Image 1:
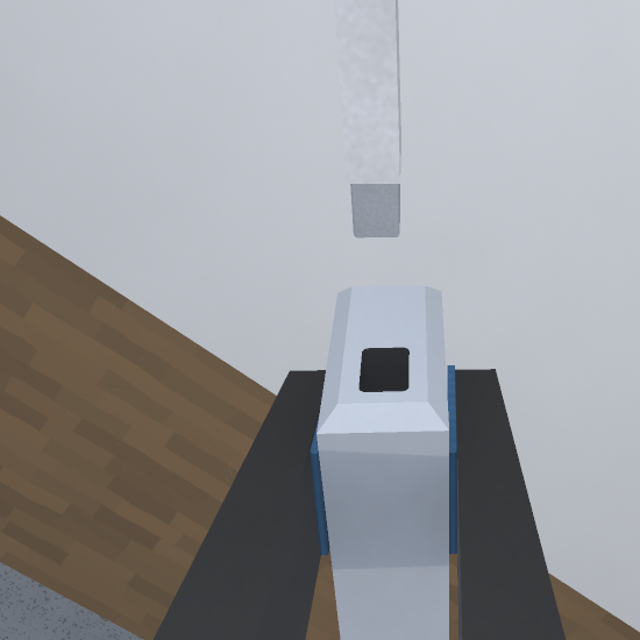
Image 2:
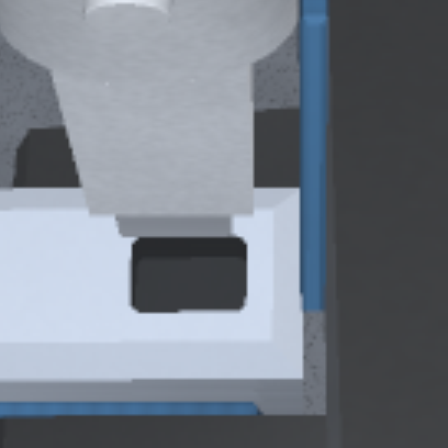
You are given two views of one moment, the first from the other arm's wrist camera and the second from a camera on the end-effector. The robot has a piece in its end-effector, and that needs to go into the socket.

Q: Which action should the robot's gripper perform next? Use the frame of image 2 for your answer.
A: It's lined up and straight, so push it straight in.
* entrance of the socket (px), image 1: [384, 368]
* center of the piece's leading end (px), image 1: [378, 221]
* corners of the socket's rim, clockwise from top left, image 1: [362, 348], [409, 347], [409, 391], [358, 392]
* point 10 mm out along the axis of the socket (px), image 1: [380, 296]
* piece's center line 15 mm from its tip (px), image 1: [371, 78]
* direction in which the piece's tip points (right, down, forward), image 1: [-0.01, 0.83, 0.56]
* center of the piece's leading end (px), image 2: [176, 204]
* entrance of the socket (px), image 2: [188, 273]
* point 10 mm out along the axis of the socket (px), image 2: [183, 240]
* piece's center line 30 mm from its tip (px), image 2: [155, 59]
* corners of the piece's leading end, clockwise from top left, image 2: [121, 171], [233, 171], [232, 238], [119, 238]
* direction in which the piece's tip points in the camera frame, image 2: [-0.02, 0.47, 0.88]
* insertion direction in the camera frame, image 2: [-0.02, 0.46, 0.89]
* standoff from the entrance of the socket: 19 mm
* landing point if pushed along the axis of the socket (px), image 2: [187, 272]
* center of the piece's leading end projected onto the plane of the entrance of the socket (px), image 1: [385, 368]
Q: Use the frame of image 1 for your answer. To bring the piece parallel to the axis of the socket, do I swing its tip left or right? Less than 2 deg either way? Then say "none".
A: none
